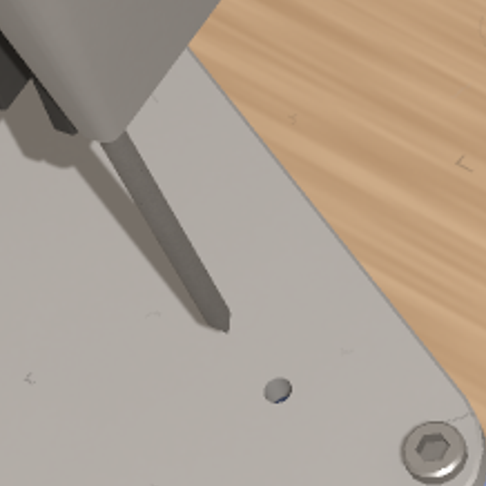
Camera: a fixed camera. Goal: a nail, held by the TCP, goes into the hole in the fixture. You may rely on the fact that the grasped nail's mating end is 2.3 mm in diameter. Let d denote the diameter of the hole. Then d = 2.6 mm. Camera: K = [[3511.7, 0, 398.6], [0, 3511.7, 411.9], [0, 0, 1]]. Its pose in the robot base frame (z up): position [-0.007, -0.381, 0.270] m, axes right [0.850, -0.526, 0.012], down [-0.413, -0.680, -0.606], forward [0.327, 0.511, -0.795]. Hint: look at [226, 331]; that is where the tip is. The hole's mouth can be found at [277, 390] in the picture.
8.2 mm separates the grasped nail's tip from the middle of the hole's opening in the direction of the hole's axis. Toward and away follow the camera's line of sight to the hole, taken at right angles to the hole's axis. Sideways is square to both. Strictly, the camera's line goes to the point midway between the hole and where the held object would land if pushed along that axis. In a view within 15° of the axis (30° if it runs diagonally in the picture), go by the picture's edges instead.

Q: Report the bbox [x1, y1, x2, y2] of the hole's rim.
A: [263, 377, 292, 403]
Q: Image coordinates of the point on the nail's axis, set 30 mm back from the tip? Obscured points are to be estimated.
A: [140, 183]
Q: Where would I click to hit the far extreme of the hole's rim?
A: [272, 379]
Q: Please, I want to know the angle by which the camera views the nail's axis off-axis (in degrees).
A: 28°
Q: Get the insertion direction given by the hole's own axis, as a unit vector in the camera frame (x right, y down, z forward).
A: [0.20, 0.48, 0.85]
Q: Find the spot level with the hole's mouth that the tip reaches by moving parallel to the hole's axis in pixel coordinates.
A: [248, 376]
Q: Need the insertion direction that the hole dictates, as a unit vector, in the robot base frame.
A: [0.25, 0.00, -0.97]
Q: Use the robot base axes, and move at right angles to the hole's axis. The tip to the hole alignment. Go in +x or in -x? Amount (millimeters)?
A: +x, 1 mm
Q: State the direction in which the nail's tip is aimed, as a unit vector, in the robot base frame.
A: [0.30, 0.10, -0.95]
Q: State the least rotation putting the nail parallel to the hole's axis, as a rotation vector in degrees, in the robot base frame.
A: [-6, 3, -1]
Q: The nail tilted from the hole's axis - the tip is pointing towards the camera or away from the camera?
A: away
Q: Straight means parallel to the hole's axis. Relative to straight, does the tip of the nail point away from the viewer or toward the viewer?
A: away
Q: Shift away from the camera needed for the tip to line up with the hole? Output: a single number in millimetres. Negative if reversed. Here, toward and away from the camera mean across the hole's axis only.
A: -3
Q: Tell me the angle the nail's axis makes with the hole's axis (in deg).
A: 7°
